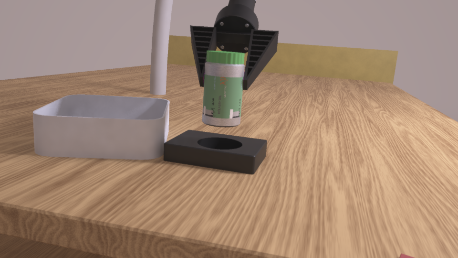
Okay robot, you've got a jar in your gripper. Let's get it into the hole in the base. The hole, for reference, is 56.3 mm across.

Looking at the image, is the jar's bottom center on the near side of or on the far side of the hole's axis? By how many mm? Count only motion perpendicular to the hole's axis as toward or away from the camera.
Unclear from this view: probably between 14.0 mm to the near side and 6.0 mm to the far side. I'd look again from closer, or from another side.
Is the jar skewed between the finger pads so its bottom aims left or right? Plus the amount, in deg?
0°
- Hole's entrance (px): (219, 143)
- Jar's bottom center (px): (221, 123)
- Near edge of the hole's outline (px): (219, 149)
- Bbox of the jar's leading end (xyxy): [203, 119, 238, 127]
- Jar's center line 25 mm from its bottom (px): (222, 103)
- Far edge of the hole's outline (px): (220, 137)
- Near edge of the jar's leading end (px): (220, 127)
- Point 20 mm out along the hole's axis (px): (220, 127)
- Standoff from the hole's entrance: 26.1 mm
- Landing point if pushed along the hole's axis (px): (219, 144)
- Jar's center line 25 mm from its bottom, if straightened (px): (222, 103)
